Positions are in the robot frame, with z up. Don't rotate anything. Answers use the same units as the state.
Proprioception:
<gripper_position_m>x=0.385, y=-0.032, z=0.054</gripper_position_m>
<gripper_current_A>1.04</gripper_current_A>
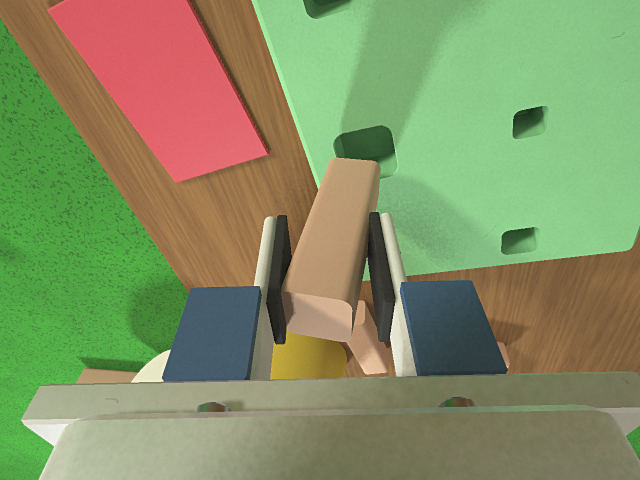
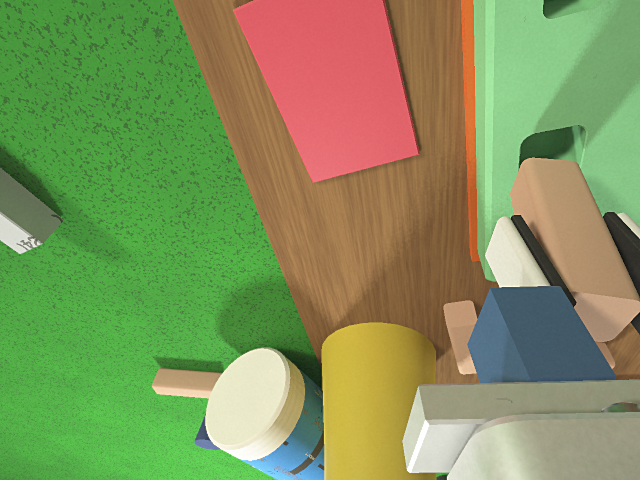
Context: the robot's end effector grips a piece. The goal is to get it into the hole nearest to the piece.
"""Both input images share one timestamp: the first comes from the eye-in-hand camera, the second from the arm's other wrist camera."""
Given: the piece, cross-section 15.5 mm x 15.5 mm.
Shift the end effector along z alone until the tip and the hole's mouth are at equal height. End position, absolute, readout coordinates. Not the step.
x=0.385, y=-0.032, z=0.046
